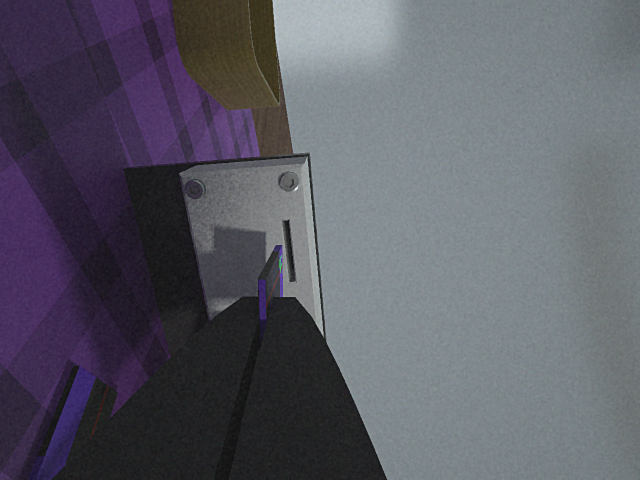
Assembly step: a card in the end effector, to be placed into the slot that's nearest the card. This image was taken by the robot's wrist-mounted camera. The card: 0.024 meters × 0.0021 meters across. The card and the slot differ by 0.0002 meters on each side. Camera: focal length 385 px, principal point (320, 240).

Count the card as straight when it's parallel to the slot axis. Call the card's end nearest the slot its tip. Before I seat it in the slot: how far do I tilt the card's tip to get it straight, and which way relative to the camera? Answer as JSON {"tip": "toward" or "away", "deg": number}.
{"tip": "toward", "deg": 5}
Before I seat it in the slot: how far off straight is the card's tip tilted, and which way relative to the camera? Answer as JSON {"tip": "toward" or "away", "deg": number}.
{"tip": "away", "deg": 5}
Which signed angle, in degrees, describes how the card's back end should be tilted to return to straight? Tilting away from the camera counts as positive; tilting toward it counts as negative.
+5°
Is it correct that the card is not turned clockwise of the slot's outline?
No
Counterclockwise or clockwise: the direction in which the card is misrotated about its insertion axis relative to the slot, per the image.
clockwise
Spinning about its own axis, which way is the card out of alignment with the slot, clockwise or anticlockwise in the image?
It's out clockwise.
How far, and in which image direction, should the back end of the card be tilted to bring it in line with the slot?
2° to the right
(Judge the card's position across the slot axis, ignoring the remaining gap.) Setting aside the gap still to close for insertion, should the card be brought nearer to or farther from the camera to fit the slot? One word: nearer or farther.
nearer
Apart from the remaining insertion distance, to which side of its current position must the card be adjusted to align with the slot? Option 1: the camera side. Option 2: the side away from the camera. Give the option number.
1
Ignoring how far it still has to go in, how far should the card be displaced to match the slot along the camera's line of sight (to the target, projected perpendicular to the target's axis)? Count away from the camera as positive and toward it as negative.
-4.0 mm
